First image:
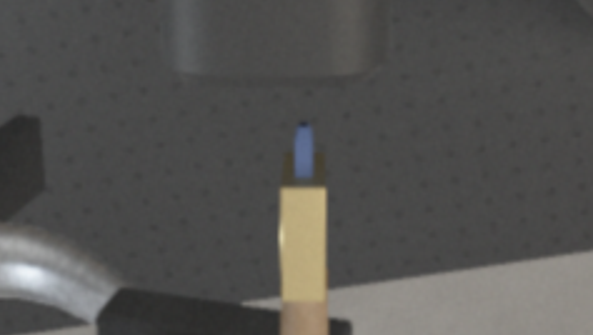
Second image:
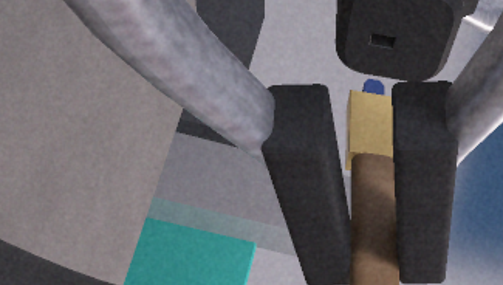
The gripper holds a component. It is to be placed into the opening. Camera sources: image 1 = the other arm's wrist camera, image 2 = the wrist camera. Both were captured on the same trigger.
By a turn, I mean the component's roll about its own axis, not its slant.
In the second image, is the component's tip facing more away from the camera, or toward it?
Away
